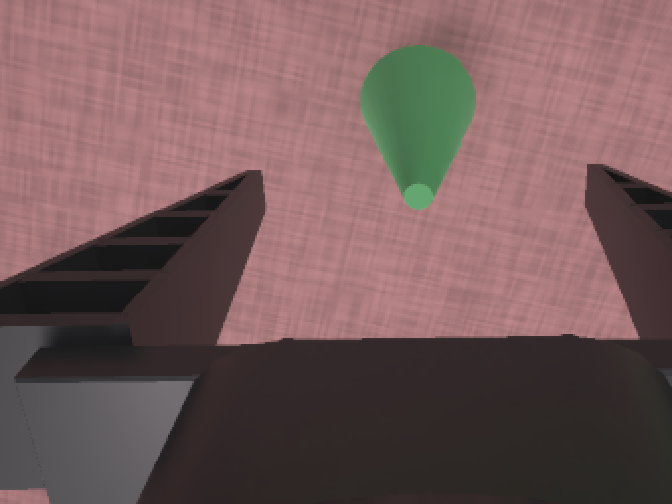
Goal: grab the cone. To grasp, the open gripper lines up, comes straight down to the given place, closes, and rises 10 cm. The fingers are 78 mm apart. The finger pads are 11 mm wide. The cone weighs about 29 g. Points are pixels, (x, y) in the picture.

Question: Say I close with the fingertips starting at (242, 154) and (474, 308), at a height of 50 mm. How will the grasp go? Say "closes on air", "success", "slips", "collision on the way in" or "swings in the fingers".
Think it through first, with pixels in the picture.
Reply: Way in: clear.
Between the pads: nothing. They close 13 mm to the side of it.
Answer: closes on air
